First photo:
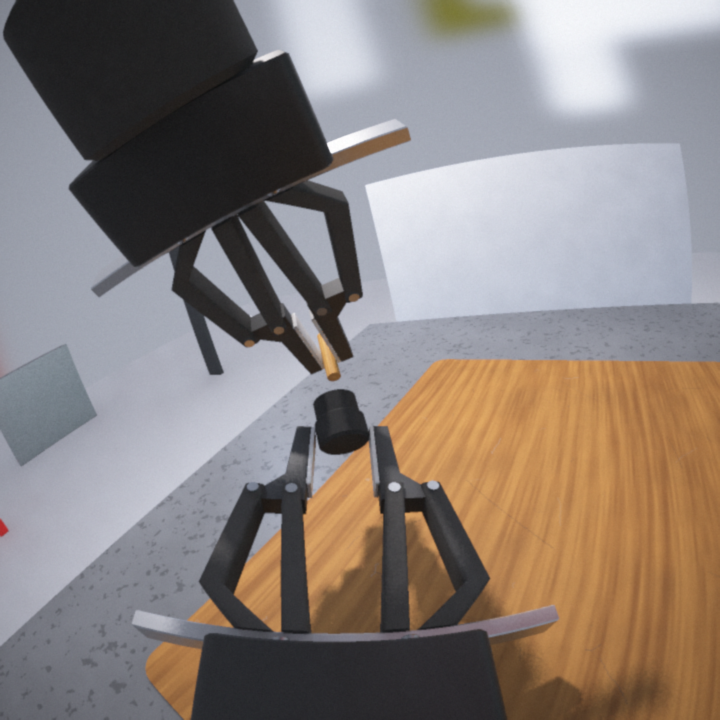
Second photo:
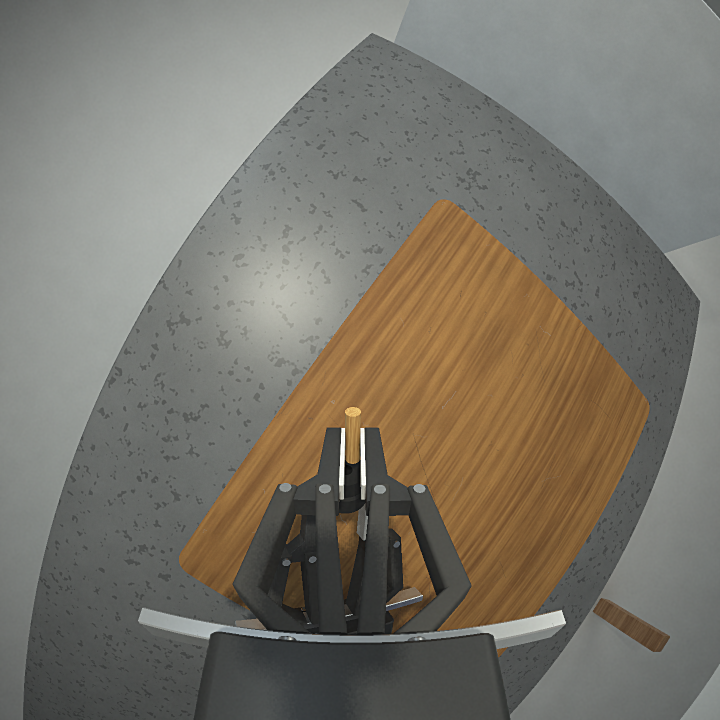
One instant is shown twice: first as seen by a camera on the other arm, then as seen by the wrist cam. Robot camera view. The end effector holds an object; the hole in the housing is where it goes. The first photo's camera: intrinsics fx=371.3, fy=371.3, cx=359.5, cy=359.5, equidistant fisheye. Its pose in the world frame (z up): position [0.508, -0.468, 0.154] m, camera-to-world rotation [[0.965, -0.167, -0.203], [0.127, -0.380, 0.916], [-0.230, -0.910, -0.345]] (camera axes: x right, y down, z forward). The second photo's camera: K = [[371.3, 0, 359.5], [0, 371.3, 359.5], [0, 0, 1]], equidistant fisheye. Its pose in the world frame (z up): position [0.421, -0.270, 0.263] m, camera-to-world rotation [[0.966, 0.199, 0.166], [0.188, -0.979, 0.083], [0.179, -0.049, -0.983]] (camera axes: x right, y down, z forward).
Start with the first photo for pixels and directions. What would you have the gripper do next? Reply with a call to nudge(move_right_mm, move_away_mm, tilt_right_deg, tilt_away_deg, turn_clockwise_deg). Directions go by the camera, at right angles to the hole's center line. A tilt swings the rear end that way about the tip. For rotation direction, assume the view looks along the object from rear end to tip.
nudge(-2.8, 3.5, 0, -3, 0)
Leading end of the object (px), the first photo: (334, 377)
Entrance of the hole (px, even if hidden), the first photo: (334, 401)
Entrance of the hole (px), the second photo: (345, 469)
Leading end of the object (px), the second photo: (352, 458)
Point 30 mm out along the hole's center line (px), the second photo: (345, 427)
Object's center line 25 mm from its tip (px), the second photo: (352, 419)
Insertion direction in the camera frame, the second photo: [-0.03, 0.85, 0.52]
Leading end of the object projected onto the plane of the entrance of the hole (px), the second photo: (352, 474)
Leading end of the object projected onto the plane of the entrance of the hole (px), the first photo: (339, 396)
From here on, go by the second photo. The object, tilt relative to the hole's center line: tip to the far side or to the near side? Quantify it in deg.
Near side, 2.5°
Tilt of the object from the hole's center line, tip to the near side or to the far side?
Near side
